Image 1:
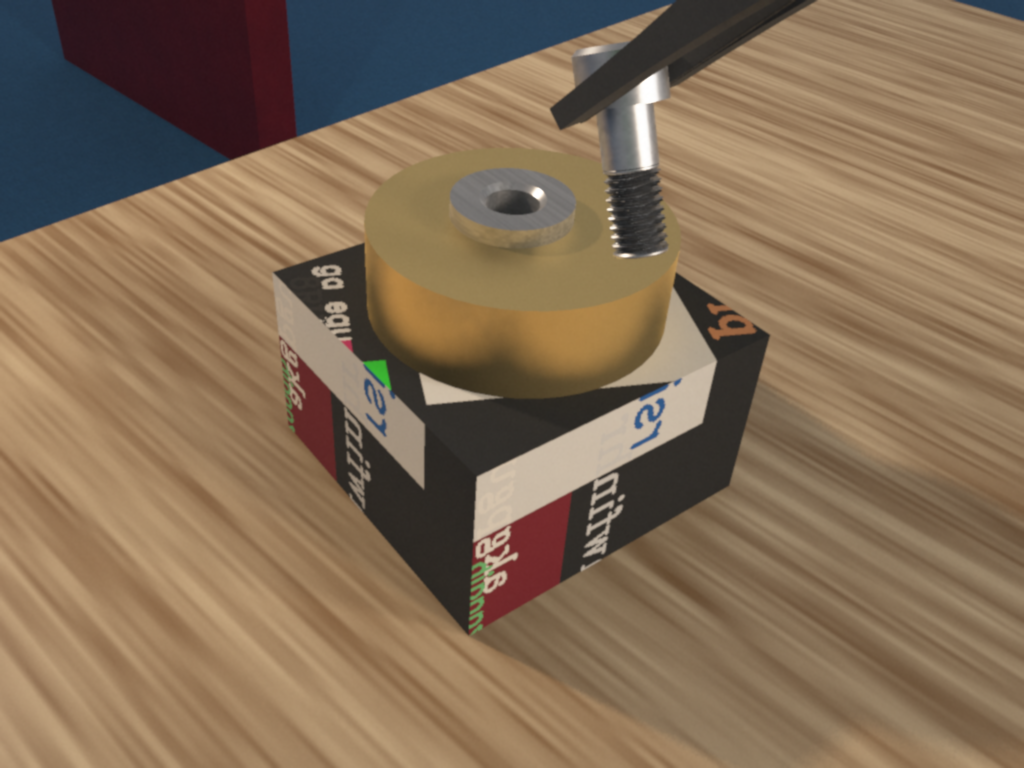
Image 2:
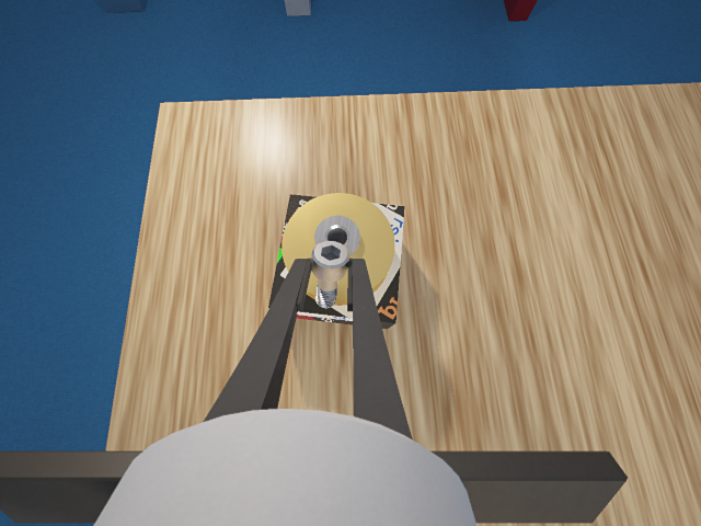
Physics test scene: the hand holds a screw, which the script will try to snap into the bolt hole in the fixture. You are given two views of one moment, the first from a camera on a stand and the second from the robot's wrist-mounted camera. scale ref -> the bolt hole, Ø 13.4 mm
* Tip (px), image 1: [640, 253]
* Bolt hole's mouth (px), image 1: [513, 197]
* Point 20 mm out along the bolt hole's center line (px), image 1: [518, 119]
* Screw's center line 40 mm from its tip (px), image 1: [618, 54]
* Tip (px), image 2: [325, 300]
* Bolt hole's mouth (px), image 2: [337, 236]
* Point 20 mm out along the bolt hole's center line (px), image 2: [335, 224]
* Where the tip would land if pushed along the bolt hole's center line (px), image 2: [327, 302]
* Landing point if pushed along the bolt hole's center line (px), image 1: [635, 286]

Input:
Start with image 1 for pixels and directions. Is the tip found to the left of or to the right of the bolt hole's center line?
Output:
Right

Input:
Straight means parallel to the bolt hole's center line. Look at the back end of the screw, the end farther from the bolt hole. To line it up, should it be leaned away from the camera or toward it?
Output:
Toward it

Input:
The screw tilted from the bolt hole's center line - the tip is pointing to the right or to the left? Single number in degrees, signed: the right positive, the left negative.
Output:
14

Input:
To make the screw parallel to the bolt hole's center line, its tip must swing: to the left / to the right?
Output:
Left

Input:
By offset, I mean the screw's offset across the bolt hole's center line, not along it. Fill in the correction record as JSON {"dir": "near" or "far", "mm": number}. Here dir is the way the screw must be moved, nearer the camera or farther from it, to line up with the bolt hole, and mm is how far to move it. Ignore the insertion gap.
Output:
{"dir": "far", "mm": 32.7}

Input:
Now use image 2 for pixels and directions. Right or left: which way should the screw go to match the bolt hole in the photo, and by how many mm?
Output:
Right, 15.3 mm

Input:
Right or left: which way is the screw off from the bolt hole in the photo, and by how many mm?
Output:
Left, 15.3 mm

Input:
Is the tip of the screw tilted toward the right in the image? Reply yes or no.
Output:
no

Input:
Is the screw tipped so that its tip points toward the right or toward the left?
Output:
Its tip points toward the left.
